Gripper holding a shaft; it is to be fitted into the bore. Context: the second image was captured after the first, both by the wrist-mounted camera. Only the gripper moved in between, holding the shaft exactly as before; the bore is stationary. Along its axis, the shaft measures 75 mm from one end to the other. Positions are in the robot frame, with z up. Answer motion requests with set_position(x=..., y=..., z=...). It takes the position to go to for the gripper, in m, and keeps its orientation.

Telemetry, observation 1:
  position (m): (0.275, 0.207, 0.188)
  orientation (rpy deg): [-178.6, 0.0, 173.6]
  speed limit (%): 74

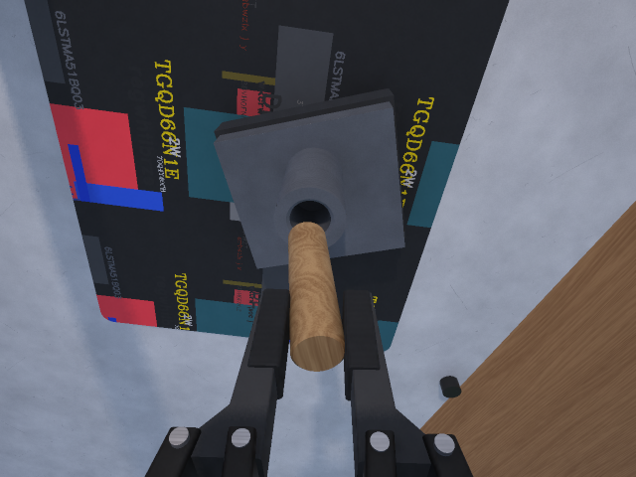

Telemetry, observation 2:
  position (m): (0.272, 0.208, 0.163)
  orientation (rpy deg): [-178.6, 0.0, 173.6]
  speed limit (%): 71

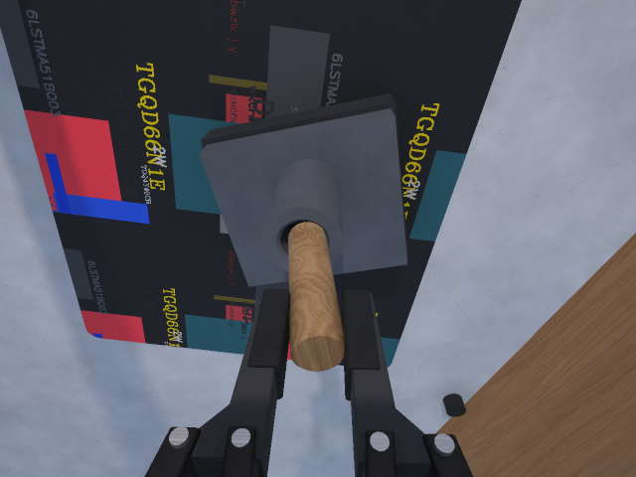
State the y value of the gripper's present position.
0.208 m
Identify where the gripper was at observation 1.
(0.275, 0.207, 0.188)
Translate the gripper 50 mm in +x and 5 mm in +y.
set_position(x=0.322, y=0.213, z=0.163)
